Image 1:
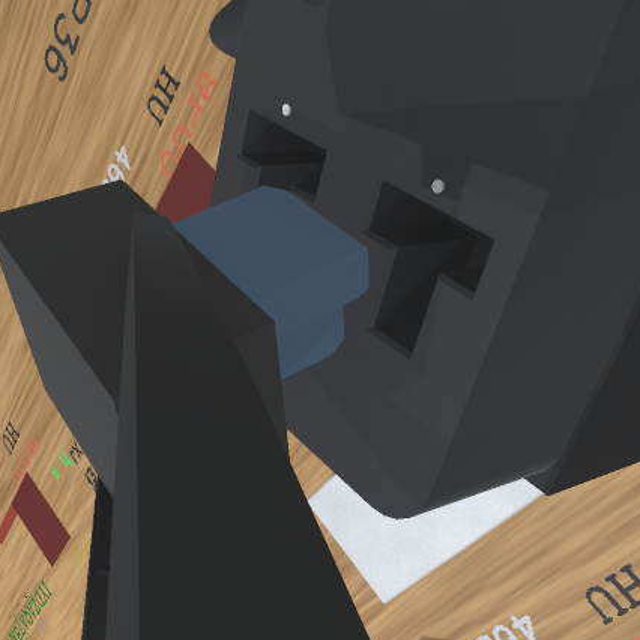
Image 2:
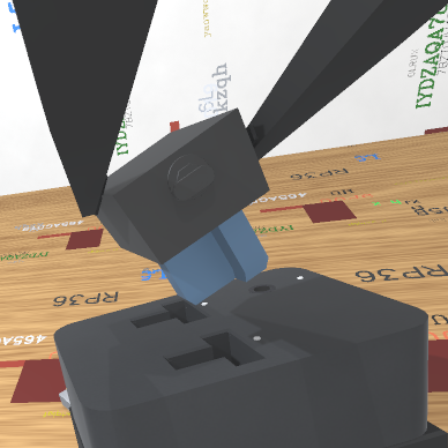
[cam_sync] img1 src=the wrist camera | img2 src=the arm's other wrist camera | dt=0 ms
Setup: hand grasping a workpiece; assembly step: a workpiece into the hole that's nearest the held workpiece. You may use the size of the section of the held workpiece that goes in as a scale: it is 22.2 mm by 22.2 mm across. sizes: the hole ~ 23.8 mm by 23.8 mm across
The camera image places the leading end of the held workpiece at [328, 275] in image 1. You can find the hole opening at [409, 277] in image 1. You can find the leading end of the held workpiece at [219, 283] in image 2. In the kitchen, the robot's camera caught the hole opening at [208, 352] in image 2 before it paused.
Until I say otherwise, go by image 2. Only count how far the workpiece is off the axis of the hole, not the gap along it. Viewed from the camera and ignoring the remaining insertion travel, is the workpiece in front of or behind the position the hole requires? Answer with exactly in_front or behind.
in_front
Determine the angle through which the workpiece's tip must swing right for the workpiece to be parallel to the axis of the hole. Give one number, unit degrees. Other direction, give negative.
-21
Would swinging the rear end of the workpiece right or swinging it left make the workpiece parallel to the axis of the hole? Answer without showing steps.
Right
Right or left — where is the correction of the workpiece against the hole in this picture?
Left
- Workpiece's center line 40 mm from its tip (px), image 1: [77, 390]
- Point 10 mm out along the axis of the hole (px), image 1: [364, 284]
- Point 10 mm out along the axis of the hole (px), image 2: [204, 322]
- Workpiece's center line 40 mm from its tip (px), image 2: [147, 162]
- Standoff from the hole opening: 21.9 mm
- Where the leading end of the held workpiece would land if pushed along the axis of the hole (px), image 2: [228, 352]
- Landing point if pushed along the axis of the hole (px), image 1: [434, 260]
